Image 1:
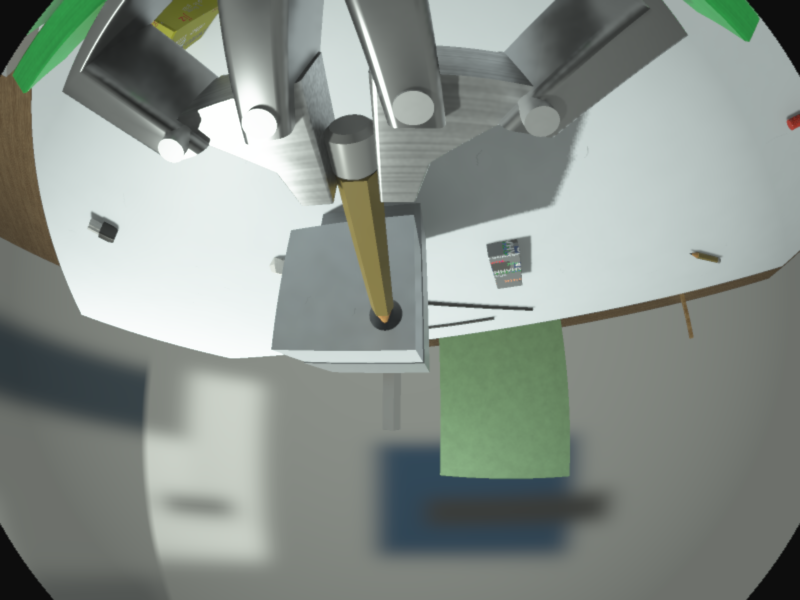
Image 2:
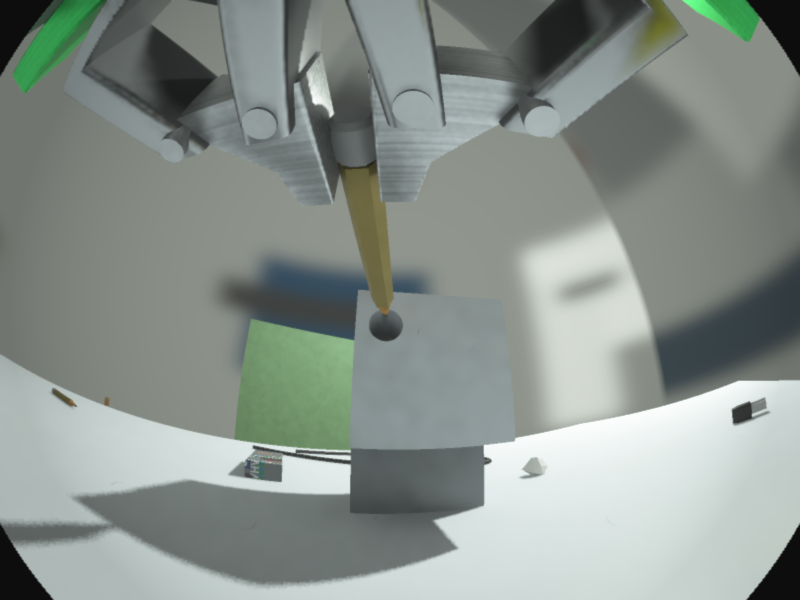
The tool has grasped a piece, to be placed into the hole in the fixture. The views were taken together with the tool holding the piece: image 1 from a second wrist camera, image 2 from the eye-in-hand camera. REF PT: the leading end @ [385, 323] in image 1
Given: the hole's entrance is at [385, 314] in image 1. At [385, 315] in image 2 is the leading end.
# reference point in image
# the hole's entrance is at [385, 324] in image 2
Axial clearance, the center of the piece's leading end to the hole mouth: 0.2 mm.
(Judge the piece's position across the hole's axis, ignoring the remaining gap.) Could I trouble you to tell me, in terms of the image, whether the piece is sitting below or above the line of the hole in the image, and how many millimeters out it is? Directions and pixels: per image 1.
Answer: Below, 3.9 mm

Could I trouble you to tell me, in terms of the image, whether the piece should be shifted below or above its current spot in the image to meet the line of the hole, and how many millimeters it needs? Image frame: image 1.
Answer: Above, 3.9 mm

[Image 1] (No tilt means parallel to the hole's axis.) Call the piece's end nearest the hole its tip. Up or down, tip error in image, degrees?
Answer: Down 3°

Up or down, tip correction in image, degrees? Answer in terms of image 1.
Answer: Up 3°

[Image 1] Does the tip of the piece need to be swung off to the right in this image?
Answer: Yes.

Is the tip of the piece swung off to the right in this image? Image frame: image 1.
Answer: No.
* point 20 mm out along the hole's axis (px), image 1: [374, 297]
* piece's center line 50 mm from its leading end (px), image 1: [373, 260]
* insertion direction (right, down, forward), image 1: [0.16, 0.35, 0.92]
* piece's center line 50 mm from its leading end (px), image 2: [374, 250]
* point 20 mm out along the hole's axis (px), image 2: [390, 304]
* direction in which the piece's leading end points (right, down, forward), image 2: [0.02, 0.39, 0.92]
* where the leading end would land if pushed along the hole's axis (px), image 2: [385, 316]
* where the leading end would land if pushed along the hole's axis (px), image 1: [385, 323]
